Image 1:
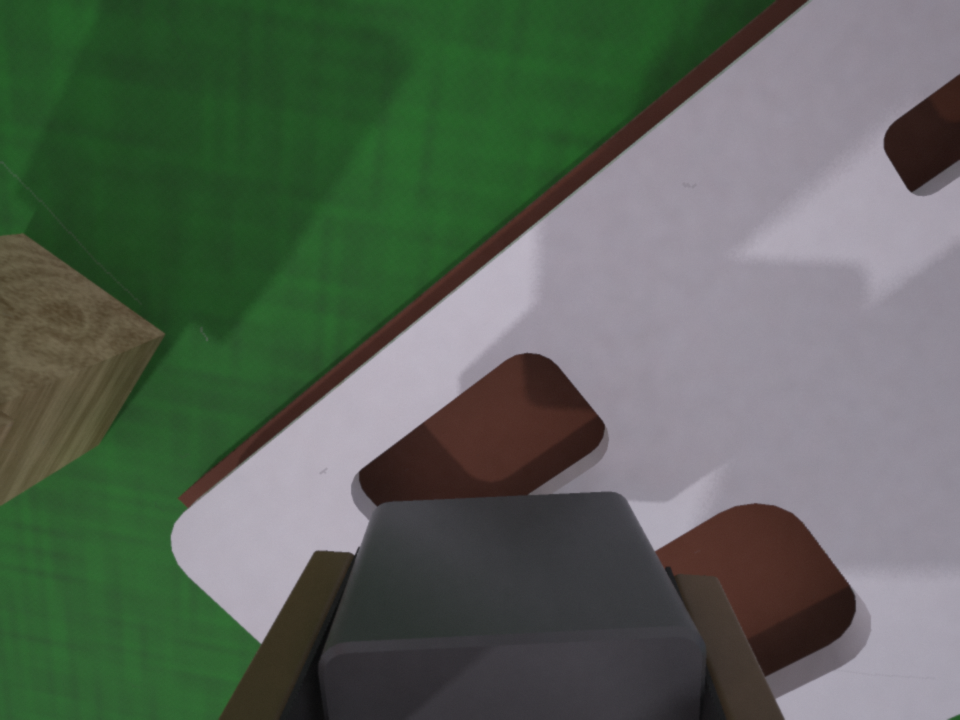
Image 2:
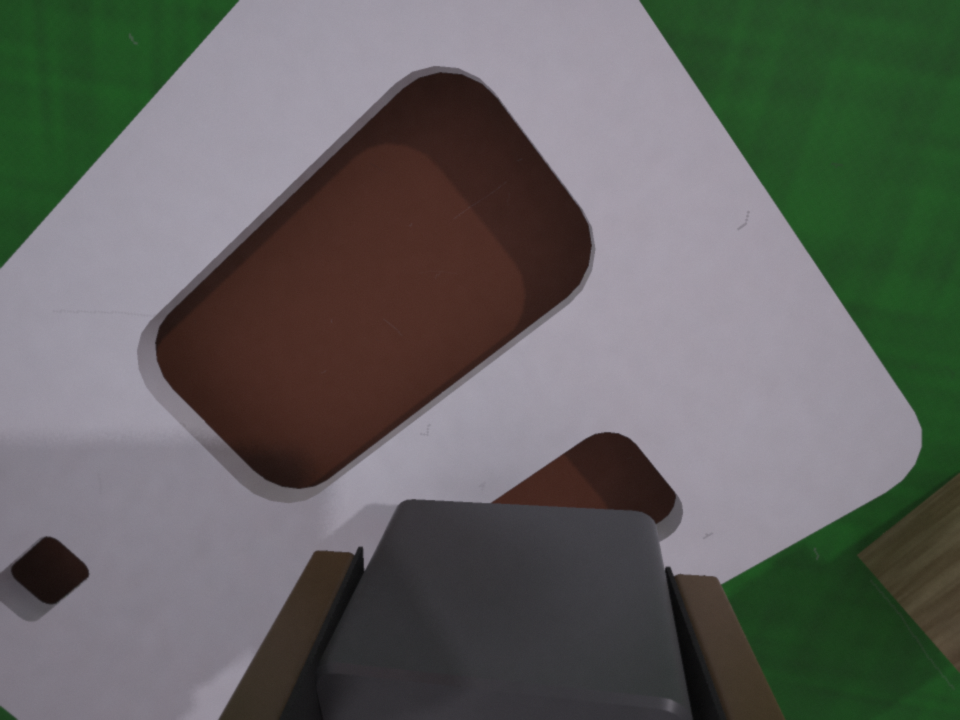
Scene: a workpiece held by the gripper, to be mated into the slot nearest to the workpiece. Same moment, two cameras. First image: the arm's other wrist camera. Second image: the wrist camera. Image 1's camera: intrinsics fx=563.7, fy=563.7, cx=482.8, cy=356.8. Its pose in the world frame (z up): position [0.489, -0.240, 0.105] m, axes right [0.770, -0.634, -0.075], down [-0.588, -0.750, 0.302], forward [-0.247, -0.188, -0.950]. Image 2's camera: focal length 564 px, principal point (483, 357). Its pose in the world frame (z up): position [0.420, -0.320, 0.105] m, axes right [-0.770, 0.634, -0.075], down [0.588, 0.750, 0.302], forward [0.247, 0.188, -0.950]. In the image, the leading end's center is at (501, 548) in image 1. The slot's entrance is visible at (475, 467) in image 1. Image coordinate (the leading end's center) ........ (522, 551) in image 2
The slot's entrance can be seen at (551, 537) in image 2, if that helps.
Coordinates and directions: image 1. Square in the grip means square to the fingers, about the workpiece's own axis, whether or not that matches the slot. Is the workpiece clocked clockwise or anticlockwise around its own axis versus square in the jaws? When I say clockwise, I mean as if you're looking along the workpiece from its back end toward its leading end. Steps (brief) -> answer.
Across its leading end, its midline runs from (378, 554) to (623, 542)
Square in the fingers, that would run from (378, 546) to (623, 550)
So it's rolled about 4° anticlockwise
=> Anticlockwise

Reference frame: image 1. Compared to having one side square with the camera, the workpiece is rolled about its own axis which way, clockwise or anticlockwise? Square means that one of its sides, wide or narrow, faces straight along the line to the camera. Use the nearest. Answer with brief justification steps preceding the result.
Across its leading end, its midline runs from (378, 554) to (623, 542)
Square to the camera, that would run from (379, 558) to (623, 539)
So it's rolled about 2° clockwise
=> Clockwise

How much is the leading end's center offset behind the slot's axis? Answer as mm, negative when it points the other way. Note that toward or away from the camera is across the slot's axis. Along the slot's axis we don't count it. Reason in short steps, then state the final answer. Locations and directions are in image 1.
Image 1: leading end at (501, 548), slot at (475, 467)
Image 2: leading end at (522, 551), slot at (551, 537)
Let g be the gap along the axis, d the offset away from image 1's camera, and s the offset to the right in image 1
s ≈ 5.6 mm
In image 1 it looks 10.9 mm out along the axis: 0.49 g + 0.87 d - 0.05 s = 10.9
In image 2 it looks 1.9 mm out along the axis: 0.58 g - 0.8 d - 0.16 s = 1.9
Solving: g = 12.7 mm, d = 5.7 mm
=> +5.7

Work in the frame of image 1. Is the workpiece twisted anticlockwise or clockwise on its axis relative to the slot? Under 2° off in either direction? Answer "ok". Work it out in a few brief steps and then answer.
Across its leading end, its midline runs from (378, 554) to (623, 542)
Matched to the slot, that would run from (408, 616) to (599, 476)
So it's rolled about 37° clockwise
=> Clockwise

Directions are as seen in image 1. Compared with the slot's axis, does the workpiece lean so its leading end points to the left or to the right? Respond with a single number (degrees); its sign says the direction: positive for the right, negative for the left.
-5

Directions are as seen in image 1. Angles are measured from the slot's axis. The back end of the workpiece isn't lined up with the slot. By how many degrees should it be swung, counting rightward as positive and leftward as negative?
-5°

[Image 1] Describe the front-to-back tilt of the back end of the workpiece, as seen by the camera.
Leaning toward the camera

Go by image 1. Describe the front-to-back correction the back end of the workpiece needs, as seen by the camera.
Leaning away from the camera
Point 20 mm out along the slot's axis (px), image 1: (462, 540)
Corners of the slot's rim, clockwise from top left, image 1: (336, 487), (535, 337), (623, 446), (424, 578)
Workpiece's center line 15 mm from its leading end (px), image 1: (507, 618)
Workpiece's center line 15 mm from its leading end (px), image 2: (510, 634)
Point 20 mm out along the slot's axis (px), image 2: (556, 625)
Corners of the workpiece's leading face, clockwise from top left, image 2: (398, 499), (652, 512), (646, 604), (409, 585)
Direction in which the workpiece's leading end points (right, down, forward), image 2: [0.16, -0.37, 0.92]
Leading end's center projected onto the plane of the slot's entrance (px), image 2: (523, 504)
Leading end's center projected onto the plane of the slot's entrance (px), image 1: (504, 501)
